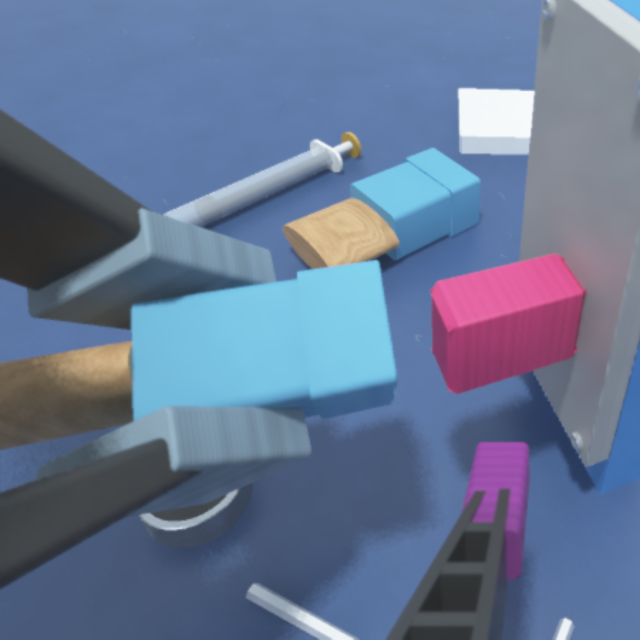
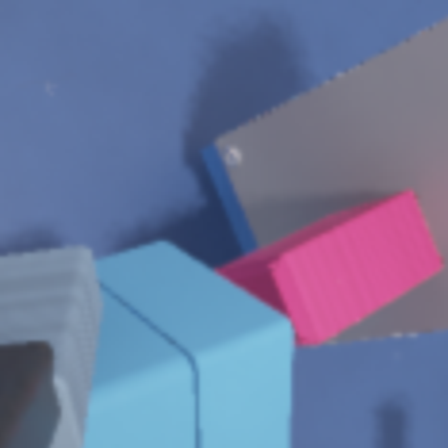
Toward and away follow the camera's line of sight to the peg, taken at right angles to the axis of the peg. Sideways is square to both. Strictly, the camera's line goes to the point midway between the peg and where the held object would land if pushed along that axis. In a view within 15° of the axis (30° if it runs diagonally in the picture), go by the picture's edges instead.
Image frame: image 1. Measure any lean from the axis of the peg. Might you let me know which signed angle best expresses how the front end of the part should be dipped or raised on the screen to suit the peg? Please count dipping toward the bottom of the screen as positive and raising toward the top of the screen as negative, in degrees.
-5°
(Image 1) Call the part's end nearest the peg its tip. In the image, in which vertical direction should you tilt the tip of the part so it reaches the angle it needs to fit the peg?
Up
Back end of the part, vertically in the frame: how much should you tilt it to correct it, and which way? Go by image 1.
5°, down
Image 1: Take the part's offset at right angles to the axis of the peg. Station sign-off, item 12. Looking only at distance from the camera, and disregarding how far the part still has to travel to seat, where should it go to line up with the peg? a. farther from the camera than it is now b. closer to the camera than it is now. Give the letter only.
a
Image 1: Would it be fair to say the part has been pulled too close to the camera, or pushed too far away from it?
pulled
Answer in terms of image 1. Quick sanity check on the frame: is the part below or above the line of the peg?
Above
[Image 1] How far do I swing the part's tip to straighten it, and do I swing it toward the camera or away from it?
4°, away from the camera
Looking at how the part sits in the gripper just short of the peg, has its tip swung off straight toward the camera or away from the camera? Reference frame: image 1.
Its tip has swung 4° toward the camera.
